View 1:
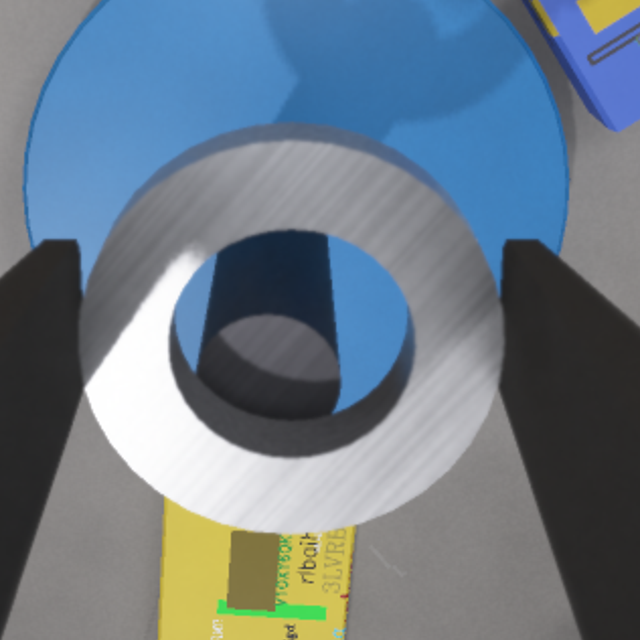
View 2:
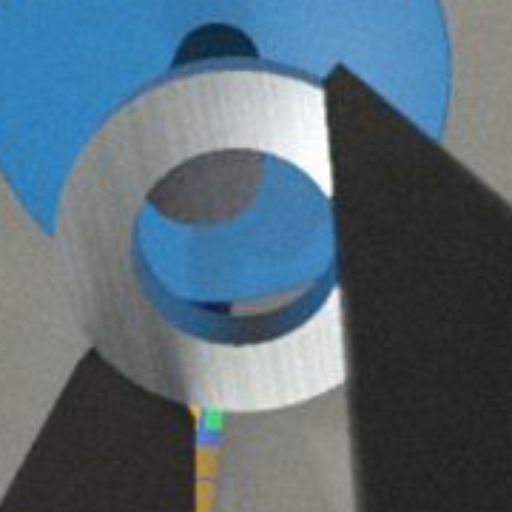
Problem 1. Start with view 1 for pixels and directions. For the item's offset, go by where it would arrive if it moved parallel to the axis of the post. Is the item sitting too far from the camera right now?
No
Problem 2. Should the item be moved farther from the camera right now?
Yes
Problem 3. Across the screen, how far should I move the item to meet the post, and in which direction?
2.3 mm to the left
